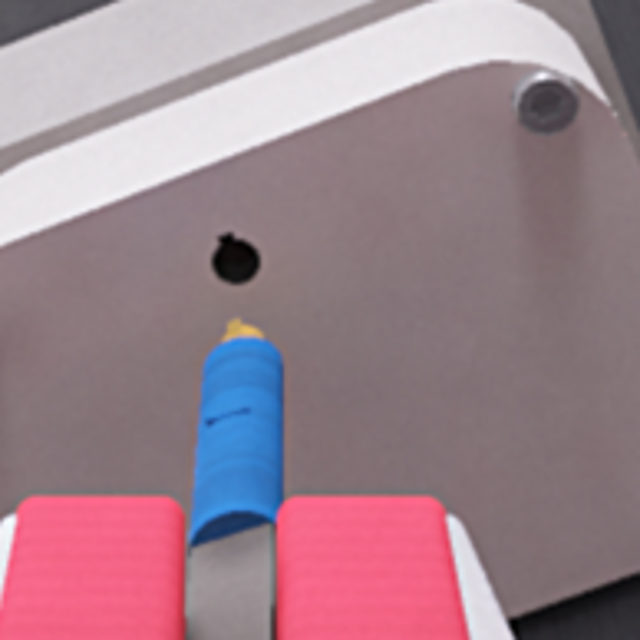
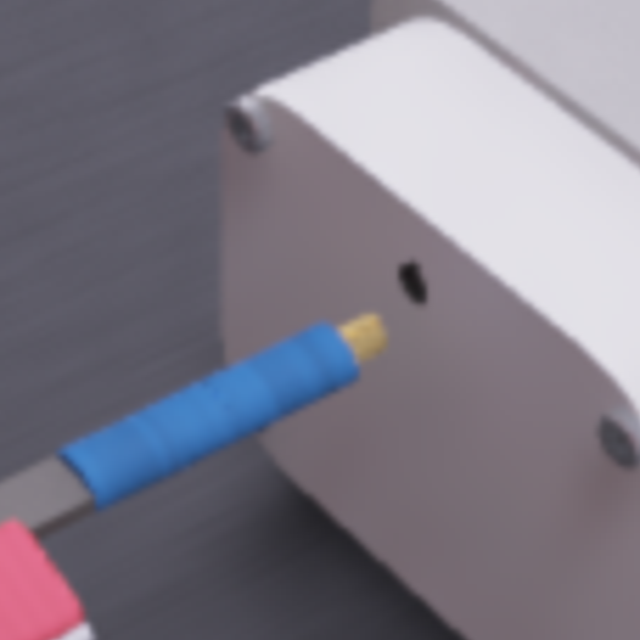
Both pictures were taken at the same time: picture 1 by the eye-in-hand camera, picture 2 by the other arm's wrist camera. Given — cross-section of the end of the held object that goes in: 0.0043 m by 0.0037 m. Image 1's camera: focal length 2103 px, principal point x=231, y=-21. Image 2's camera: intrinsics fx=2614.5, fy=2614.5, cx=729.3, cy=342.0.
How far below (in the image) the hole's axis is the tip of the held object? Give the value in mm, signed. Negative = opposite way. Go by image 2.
2.5
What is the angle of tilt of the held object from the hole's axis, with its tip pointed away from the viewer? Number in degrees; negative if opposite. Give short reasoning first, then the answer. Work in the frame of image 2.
Tip at x=375, y=333
30 mm back along its center line: x=104, y=468
If it were straight, that would be at x=108, y=474
The difference has a component of 1.9 px away from the viewer
At about 4.37 px/mm, that's 1.9 / 4.37 = 0.4 mm
Its back end leans asin(0.4 / 30) = 1° that way, so its tip points toward the viewer
=> -1
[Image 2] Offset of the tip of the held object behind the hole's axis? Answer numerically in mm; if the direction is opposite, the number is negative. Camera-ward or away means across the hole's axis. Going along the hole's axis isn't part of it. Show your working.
Image 2: tip at x=375, y=333, hole at x=413, y=284
Image 1: tip at x=243, y=344, hole at x=236, y=261
Let g be the gap along the axis, d the offset away from image 2's camera, and s the offset downward in image 2
s ≈ 2.5 mm
In image 2 it looks 5.3 mm out along the axis: 0.87 g + 0.5 d = 5.3
In image 1 it looks 7.0 mm out along the axis: 0.38 g + 0.88 d + 0.28 s = 7.0
Solving: g = 2.6 mm, d = 6.0 mm
=> 6.0
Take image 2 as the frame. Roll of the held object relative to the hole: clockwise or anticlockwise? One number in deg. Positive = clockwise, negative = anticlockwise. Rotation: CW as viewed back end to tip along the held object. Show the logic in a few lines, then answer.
Across its tip, its midline runs from x=363, y=322 to x=387, y=345
Matched to the hole, that would run from x=363, y=322 to x=387, y=344
So it's rolled about 2° clockwise
=> 2
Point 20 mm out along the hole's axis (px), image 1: x=237, y=362
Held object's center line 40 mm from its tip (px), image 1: x=234, y=602
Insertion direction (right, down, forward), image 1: [0.00, -0.25, 0.97]
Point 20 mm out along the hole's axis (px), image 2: x=239, y=374
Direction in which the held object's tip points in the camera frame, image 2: [0.72, -0.40, 0.56]
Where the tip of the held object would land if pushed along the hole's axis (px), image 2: x=398, y=321
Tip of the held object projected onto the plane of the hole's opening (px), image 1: x=243, y=331
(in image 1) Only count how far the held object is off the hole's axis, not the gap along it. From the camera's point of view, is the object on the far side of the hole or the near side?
The far side
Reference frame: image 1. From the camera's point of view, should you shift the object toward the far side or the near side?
The near side
